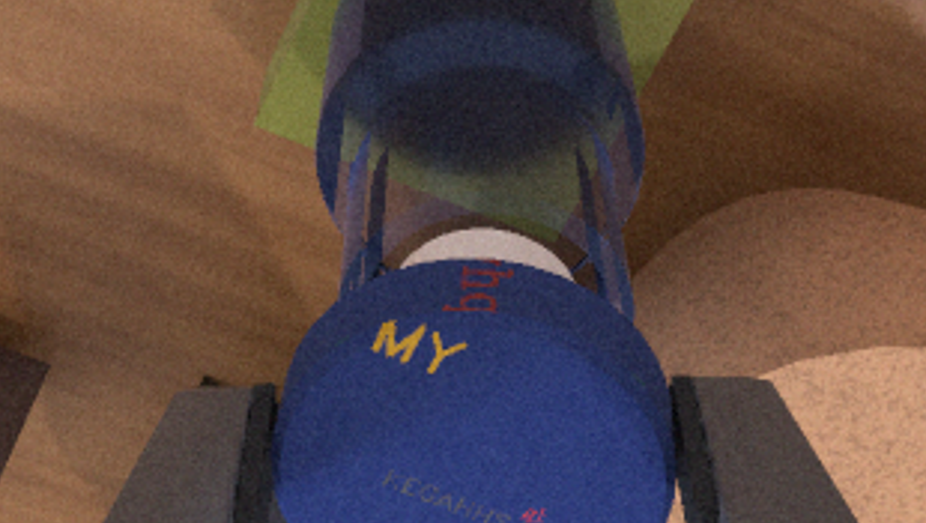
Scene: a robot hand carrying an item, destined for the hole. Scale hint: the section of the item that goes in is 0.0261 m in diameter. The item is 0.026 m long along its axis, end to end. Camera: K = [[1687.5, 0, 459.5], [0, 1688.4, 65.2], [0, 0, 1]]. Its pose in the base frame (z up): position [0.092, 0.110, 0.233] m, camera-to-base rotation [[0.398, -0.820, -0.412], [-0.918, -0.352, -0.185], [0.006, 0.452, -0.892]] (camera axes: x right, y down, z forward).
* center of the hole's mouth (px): (485, 319)
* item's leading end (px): (484, 309)
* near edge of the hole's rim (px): (482, 213)
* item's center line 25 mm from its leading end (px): (472, 475)
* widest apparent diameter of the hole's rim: 249 px
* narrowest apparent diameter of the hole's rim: 204 px
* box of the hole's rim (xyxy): [361, 213, 609, 418]
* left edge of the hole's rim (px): (361, 323)
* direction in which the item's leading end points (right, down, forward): [0.06, -0.47, 0.88]
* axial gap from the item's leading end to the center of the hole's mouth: 6.7 mm
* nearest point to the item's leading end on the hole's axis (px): (486, 356)
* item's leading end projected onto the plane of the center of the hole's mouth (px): (483, 272)
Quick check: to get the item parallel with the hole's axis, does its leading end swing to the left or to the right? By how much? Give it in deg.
left, 4 degrees
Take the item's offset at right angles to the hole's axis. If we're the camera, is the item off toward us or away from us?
toward us
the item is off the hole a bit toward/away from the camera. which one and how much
toward, 6.0 mm
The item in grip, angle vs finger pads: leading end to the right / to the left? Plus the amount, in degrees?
right, 4 degrees
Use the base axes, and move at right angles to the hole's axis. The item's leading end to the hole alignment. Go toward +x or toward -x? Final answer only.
-x
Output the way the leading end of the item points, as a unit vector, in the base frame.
[0.04, -0.05, -1.00]
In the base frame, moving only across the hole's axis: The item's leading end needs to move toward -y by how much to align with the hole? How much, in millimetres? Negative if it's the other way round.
2.7
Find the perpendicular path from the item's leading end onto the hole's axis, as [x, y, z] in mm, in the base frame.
[-5.4, -2.7, 0.0]
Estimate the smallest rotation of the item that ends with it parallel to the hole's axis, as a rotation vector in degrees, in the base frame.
[3, 2, 0]
